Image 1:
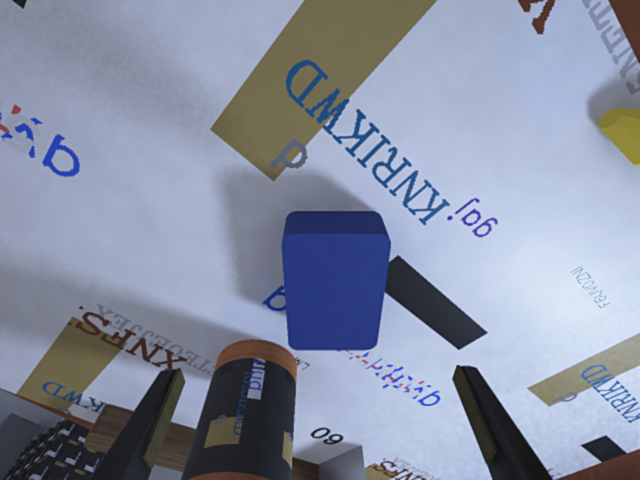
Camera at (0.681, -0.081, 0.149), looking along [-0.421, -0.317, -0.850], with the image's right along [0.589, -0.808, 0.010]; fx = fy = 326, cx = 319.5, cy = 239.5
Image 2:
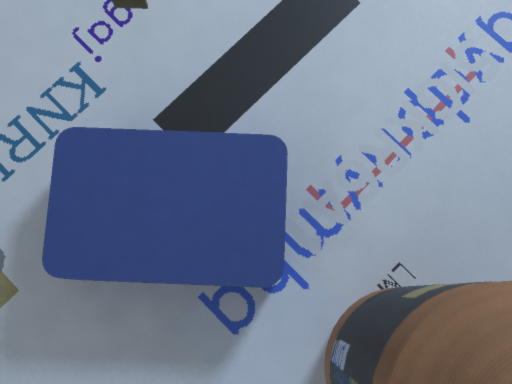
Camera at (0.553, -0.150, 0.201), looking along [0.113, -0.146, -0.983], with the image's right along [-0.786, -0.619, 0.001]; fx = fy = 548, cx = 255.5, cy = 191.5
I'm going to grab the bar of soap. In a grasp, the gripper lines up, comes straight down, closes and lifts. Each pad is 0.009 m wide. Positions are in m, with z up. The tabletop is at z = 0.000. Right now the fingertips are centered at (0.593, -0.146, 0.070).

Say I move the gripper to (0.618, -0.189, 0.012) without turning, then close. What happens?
A finger hits the bar of soap on the way in.

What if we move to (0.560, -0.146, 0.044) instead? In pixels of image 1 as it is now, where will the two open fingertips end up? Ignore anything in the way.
(175, 363) and (386, 360)

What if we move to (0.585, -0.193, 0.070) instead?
(277, 423) and (513, 420)
